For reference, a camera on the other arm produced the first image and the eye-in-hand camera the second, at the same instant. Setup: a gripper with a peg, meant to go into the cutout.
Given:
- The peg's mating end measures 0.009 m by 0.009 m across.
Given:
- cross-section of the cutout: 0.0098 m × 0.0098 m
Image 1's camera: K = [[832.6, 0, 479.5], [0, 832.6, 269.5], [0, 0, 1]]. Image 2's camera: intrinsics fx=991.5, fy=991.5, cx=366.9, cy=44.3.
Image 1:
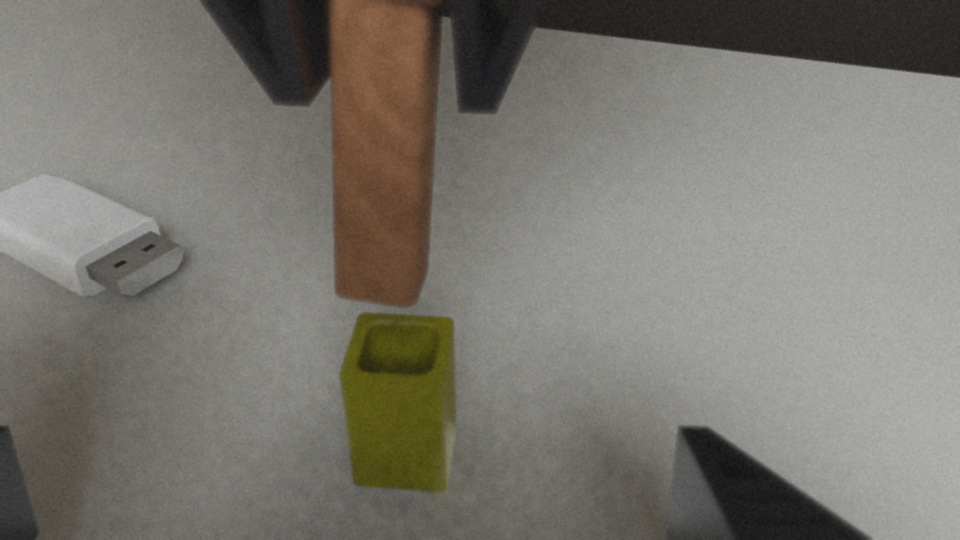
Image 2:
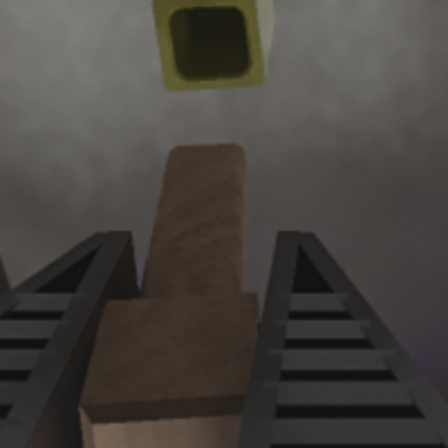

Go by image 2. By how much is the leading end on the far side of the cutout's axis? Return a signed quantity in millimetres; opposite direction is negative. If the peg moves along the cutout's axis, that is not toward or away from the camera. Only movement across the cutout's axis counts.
8.7

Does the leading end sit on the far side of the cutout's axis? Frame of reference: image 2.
yes

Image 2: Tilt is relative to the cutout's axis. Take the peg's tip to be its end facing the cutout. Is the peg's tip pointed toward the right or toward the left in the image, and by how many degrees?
Toward the left, 3°

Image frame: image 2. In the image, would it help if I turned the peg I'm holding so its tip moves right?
Yes

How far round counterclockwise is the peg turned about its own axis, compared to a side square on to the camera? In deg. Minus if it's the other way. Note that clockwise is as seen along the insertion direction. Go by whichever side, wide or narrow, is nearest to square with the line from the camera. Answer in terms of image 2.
9

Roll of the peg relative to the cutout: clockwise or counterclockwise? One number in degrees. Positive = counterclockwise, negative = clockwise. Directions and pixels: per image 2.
-3

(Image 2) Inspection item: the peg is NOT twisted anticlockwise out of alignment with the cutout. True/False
True

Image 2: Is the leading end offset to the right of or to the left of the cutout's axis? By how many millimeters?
4.1 mm right

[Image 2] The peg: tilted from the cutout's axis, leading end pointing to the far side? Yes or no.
yes

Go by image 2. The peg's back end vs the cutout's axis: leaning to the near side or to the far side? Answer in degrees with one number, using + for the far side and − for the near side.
-4

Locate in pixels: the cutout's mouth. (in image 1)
(398, 346)

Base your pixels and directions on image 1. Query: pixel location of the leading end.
(382, 280)

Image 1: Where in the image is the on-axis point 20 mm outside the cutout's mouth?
(389, 217)

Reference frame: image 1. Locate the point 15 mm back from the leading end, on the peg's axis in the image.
(385, 155)

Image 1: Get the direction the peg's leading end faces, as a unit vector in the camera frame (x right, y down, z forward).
[-0.08, 0.84, 0.54]

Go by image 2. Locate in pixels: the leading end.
(208, 179)

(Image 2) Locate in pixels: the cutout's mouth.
(209, 43)

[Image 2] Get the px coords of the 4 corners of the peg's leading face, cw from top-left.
(166, 146), (245, 142), (248, 210), (172, 214)

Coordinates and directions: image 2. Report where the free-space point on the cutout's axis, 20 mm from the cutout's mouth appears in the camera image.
(187, 115)

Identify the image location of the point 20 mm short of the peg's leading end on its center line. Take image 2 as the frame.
(197, 275)

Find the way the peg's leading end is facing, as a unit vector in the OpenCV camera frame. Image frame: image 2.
[-0.10, -0.34, 0.93]

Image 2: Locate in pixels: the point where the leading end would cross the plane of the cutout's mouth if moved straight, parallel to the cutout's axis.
(224, 108)

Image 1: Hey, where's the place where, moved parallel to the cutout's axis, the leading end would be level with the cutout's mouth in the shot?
(392, 398)

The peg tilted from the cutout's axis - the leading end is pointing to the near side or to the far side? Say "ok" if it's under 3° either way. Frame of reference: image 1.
ok

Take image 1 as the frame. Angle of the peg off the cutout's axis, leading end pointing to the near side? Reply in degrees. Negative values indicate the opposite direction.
2

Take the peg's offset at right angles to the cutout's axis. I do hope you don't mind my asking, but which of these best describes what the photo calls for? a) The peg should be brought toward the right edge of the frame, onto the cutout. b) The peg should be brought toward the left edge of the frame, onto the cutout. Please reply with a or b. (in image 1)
a

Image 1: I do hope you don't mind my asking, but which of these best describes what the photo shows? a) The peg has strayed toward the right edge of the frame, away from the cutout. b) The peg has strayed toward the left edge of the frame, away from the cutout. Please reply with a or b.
b
